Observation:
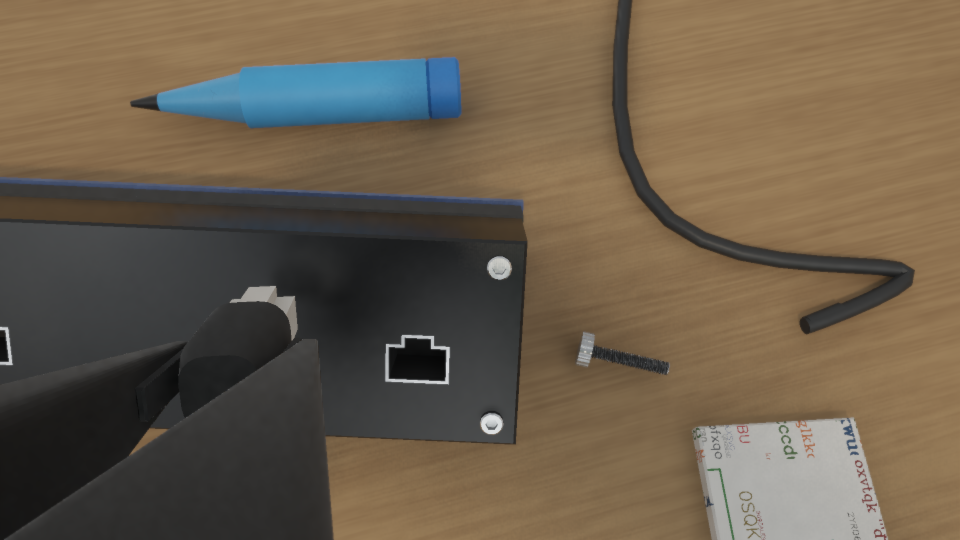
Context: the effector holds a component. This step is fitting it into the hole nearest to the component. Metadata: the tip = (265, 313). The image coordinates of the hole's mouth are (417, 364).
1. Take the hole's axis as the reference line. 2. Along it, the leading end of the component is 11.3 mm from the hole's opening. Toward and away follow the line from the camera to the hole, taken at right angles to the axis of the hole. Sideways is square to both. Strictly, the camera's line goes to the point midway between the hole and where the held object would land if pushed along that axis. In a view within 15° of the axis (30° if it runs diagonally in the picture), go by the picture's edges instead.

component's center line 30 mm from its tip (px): (231, 375)
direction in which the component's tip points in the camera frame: [-0.12, -0.25, 0.96]
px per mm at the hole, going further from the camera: 4.5
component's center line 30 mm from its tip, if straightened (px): (204, 372)
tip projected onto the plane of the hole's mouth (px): (282, 297)
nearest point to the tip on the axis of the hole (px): (411, 385)
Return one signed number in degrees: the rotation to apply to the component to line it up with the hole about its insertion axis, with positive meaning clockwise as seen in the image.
4
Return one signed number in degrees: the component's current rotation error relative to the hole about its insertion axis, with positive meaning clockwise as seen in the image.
-4
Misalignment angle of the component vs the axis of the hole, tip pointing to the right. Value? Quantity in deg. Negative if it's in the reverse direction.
-7
